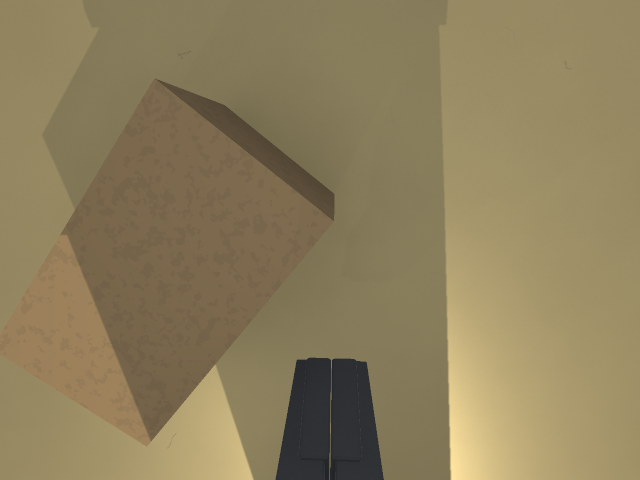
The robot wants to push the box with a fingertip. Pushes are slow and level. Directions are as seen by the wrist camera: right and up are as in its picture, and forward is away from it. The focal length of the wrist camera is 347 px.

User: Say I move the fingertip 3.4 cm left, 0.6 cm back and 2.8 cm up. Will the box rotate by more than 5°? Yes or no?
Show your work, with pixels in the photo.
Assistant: The push goes from (331, 373) to (219, 289).
In the photo, it goes mostly left.
The center of mass is at (189, 259). Projected to the push's height, it's at (181, 265).
The push's line passes through the center of mass.
Pushing left, through the center of mass, slides it with almost no turn.
Answer: No

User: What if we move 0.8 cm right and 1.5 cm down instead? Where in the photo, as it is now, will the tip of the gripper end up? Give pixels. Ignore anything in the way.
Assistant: (357, 420)

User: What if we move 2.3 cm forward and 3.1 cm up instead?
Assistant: (329, 270)

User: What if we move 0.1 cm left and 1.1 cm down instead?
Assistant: (329, 408)

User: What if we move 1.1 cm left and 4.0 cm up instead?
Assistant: (297, 248)

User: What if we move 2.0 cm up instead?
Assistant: (331, 310)

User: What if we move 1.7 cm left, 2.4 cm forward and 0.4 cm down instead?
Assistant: (285, 359)
